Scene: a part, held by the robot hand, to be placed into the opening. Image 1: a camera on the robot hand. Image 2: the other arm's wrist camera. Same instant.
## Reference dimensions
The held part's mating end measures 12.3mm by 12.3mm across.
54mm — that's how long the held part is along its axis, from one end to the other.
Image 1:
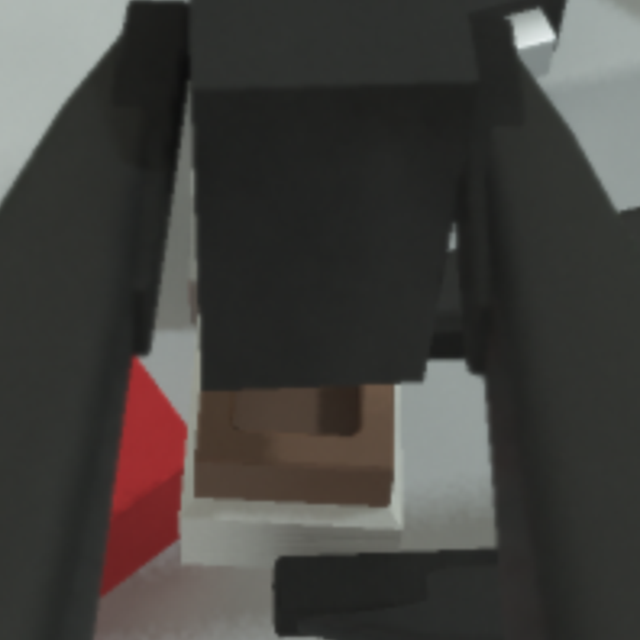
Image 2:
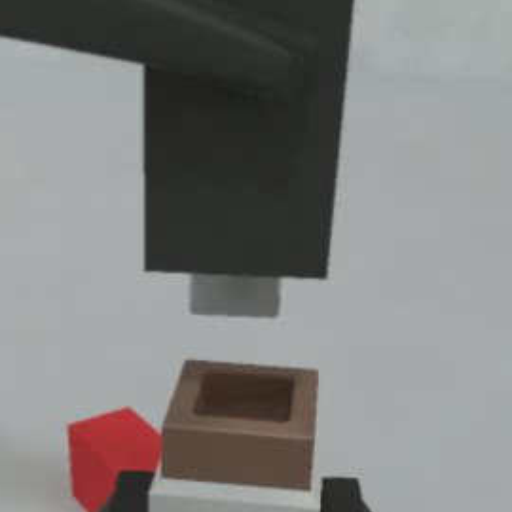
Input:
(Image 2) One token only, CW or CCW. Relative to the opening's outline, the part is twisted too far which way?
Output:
CCW
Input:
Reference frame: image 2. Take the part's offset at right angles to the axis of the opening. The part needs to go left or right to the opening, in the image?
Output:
Right
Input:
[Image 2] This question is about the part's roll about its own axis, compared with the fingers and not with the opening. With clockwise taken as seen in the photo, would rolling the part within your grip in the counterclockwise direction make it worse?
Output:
Yes
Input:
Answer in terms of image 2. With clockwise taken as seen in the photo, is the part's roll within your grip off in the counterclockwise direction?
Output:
Yes
